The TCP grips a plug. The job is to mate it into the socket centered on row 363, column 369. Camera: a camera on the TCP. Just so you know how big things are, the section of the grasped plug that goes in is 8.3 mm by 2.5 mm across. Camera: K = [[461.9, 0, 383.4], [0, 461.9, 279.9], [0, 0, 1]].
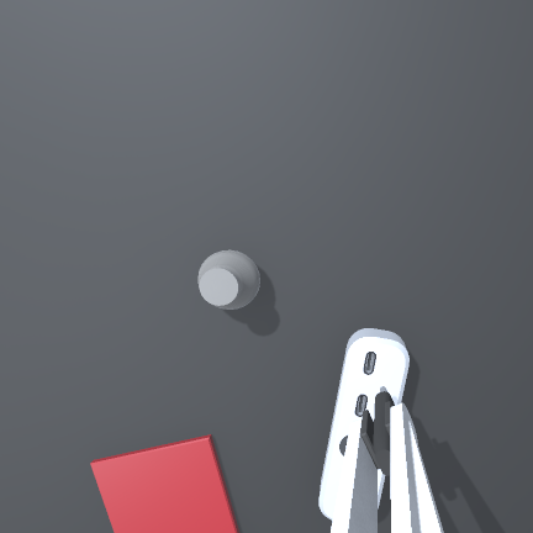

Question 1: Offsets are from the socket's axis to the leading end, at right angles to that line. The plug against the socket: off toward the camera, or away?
away
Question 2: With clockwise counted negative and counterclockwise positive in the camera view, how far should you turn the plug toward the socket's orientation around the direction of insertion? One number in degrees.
-34.0°
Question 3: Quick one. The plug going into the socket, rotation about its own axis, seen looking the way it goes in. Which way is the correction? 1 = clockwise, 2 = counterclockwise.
1
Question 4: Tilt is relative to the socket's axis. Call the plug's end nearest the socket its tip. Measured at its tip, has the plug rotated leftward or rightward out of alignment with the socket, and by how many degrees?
Rightward, 4.6°
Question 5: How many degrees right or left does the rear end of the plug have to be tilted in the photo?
4.6° right.
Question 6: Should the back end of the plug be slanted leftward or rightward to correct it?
It should be slanted rightward.
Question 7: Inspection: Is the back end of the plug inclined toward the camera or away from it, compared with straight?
The back end is inclined 2.4° away from the camera.
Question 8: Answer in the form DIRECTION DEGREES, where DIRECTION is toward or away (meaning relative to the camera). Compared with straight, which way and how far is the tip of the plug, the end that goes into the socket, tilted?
toward 2.4
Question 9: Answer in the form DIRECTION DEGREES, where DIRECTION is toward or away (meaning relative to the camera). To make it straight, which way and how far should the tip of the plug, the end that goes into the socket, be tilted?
away 2.4
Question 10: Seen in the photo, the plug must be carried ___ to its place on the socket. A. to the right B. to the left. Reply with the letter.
B
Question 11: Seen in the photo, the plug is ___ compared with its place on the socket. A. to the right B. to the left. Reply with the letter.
A
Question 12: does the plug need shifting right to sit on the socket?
no
